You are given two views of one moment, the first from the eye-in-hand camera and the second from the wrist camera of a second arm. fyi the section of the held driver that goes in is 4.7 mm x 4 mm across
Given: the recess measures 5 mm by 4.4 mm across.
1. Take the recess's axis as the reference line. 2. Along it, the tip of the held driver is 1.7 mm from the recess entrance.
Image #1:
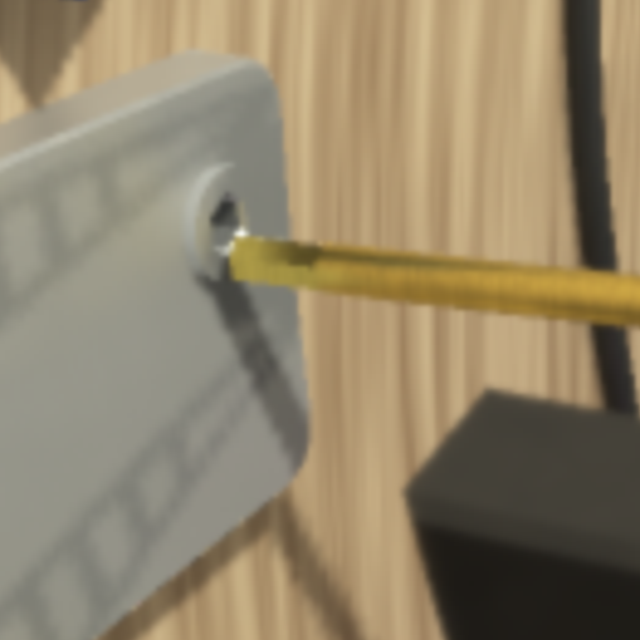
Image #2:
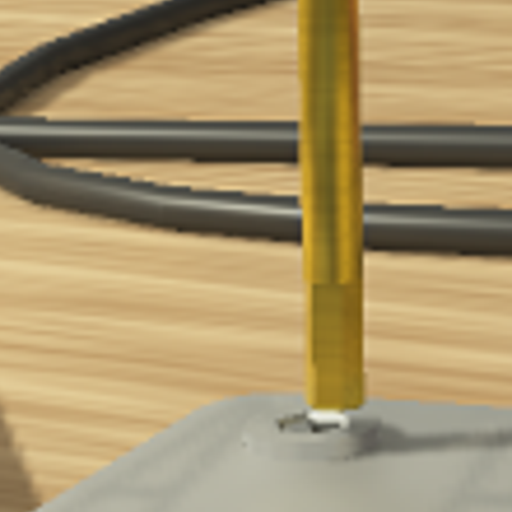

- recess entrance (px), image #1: (229, 224)
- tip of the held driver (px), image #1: (238, 257)
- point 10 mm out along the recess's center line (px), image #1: (309, 241)
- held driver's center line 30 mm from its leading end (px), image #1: (517, 289)
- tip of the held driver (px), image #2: (335, 407)
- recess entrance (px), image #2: (312, 422)
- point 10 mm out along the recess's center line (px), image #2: (303, 299)
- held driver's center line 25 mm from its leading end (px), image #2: (329, 84)
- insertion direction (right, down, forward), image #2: [0.11, 0.96, 0.27]
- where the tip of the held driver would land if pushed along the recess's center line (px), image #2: (336, 428)
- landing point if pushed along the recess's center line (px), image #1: (225, 254)
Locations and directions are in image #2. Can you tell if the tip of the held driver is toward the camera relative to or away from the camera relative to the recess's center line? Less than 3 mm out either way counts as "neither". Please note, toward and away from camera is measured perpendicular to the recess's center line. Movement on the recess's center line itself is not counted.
neither
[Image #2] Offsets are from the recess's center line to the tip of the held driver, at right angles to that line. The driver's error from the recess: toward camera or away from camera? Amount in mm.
Toward camera, 2 mm.
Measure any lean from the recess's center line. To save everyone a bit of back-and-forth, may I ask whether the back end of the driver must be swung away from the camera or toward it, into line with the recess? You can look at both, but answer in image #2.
Toward
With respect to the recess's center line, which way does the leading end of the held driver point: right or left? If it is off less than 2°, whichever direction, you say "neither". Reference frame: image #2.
left
